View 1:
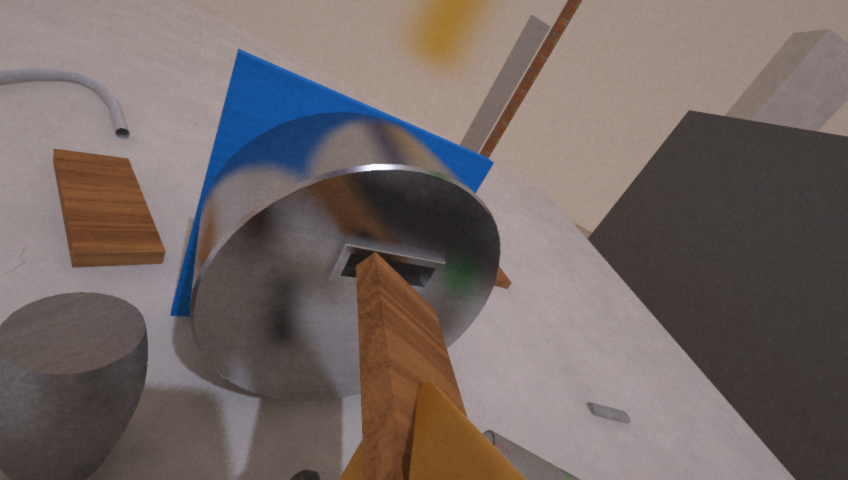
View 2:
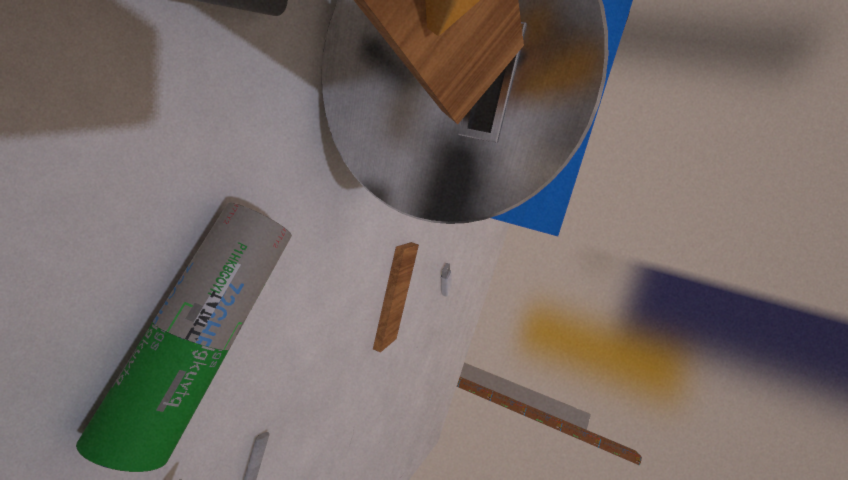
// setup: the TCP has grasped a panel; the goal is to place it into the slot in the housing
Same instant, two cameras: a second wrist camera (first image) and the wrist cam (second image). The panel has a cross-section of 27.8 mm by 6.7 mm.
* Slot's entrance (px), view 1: (391, 271)
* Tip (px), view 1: (397, 288)
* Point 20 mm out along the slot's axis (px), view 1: (416, 321)
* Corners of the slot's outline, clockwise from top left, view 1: (351, 253), (436, 268), (424, 287), (340, 275)
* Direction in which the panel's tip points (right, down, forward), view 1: [-0.18, -0.52, 0.84]
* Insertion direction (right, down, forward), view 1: [-0.38, -0.57, 0.73]
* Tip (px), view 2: (481, 79)
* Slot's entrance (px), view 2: (489, 82)
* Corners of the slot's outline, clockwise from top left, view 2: (488, 28), (514, 30), (490, 133), (467, 128)
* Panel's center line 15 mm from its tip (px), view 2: (471, 54)
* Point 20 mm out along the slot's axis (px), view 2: (473, 68)
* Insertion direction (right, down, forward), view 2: [0.37, -0.22, 0.90]
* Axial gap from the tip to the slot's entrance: 6 mm
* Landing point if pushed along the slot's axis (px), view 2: (486, 83)
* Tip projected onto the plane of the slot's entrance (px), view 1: (391, 274)
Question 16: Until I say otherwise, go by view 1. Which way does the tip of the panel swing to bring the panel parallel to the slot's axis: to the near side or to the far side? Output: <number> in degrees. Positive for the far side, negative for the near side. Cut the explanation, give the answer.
-10
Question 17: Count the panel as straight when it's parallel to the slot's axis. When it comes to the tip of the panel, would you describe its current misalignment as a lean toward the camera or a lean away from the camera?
Away
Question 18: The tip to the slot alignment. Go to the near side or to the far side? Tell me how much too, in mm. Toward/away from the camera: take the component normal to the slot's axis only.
1 mm to the near side
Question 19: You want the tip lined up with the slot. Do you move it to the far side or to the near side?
Near side
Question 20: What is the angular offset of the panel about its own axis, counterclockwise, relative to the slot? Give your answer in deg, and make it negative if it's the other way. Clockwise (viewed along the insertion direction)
-27
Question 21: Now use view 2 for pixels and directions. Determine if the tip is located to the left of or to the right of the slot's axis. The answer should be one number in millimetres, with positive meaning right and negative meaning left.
-1
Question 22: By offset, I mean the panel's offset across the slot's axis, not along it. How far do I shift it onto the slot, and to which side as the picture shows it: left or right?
1 mm to the right
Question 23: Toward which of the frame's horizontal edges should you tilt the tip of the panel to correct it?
Toward the top edge
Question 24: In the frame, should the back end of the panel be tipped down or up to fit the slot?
down
